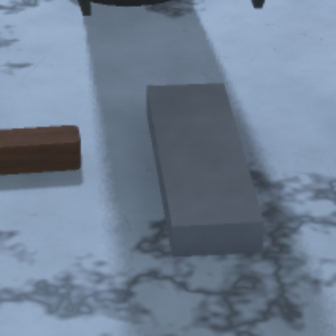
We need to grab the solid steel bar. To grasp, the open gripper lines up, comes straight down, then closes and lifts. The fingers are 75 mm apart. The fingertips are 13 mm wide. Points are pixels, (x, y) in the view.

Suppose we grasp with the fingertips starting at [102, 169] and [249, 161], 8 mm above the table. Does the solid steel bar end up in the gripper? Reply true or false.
true
